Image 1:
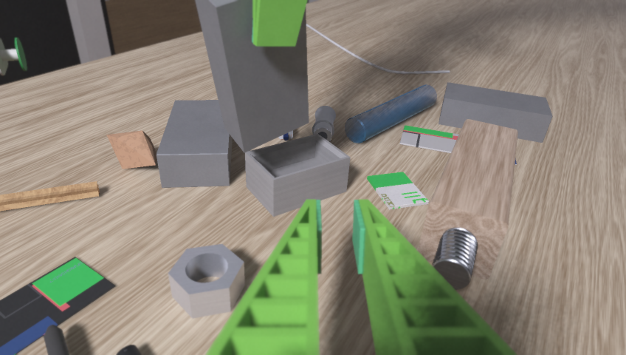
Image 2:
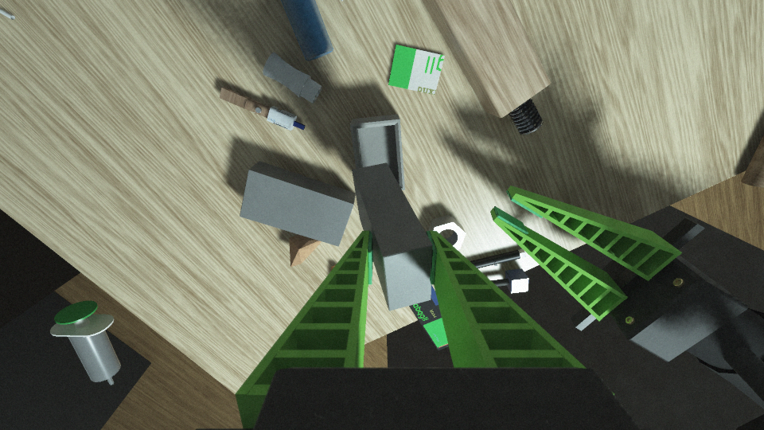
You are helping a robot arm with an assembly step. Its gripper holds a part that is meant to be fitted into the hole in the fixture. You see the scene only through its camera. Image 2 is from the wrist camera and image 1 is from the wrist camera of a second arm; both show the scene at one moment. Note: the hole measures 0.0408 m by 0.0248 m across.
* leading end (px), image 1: (266, 125)
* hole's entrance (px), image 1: (297, 154)
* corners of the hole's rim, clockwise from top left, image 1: (253, 153), (316, 137), (341, 155), (276, 174)
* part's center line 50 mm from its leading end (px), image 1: (255, 38)
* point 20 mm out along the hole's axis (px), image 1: (299, 120)
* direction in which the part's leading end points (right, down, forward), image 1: [0.01, 0.65, 0.76]
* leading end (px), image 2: (372, 191)
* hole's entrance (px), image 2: (378, 158)
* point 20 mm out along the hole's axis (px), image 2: (378, 167)
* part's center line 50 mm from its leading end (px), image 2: (394, 243)
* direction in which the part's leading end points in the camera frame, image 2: [-0.24, -0.59, 0.77]
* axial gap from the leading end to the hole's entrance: 18 mm
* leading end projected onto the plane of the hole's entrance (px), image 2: (372, 182)
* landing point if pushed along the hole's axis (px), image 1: (267, 156)
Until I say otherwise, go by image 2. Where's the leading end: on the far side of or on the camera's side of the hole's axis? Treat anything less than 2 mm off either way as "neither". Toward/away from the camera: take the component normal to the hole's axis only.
far side
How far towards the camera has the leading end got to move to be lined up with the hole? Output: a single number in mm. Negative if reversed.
+16
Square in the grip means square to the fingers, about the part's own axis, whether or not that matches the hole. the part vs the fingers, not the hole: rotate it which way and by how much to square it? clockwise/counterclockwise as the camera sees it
clockwise, 5°
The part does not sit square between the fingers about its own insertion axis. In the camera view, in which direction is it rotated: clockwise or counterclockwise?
Counterclockwise
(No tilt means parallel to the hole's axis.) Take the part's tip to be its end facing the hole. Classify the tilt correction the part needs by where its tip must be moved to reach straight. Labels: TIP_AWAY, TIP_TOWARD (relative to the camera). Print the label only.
TIP_AWAY
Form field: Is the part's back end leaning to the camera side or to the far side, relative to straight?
The back end leans 11° to the far side.
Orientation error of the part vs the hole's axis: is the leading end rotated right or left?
left
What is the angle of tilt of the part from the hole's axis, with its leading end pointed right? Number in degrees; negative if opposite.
-14
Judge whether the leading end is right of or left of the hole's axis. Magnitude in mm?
left, 4 mm
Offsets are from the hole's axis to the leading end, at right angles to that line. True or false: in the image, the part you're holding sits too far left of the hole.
True
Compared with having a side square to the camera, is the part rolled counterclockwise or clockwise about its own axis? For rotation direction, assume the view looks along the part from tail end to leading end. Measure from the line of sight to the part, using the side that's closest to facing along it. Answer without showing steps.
clockwise
